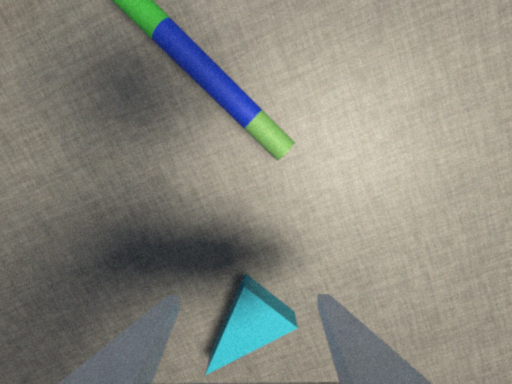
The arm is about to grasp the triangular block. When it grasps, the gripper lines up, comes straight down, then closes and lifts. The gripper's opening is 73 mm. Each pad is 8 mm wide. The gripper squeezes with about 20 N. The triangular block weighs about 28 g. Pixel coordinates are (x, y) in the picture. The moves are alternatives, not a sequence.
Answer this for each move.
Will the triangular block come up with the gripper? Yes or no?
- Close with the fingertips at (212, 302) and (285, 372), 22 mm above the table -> No
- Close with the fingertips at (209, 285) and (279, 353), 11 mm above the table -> Yes
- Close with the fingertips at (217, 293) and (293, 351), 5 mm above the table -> Yes
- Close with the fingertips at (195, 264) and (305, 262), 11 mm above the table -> No
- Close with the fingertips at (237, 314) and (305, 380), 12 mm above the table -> No
